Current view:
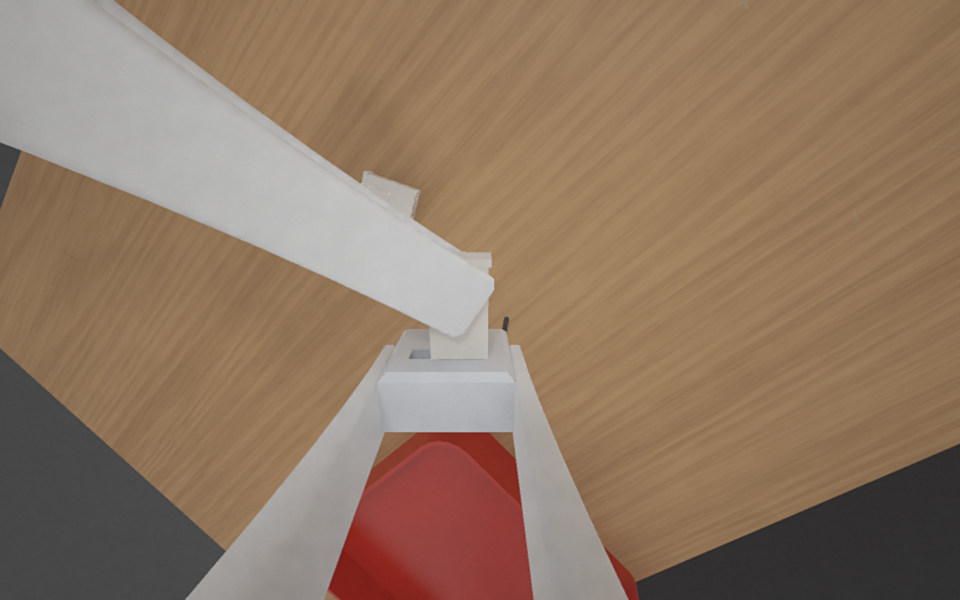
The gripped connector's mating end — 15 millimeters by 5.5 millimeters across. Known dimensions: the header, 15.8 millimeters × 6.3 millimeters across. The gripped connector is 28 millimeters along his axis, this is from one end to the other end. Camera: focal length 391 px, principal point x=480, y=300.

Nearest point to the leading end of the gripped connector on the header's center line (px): x=439, y=352
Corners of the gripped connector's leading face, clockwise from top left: x=433, y=349, x=487, y=349, x=487, y=359, x=431, y=360
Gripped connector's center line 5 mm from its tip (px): x=459, y=338
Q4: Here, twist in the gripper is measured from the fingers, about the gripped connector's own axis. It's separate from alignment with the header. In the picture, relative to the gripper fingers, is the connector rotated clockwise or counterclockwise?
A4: It's rotated clockwise.
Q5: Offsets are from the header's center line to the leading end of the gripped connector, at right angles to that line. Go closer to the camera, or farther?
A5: Farther.
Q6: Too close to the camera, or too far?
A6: Too close.
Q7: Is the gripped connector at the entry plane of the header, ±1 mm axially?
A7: Yes
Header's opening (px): x=439, y=354
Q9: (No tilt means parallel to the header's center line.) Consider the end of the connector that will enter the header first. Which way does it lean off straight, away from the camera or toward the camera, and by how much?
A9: Away from the camera, 6°
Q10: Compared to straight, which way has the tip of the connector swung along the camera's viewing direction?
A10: Away from the camera
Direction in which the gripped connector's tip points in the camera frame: [0.00, 0.92, 0.39]
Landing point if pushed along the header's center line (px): x=459, y=356
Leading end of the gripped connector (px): x=459, y=354
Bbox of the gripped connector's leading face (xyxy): [431, 349, 487, 360]
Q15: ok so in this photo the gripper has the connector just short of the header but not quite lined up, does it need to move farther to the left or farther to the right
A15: farther to the left
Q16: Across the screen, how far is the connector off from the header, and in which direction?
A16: 5.6 mm to the right
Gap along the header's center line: 0.5 mm
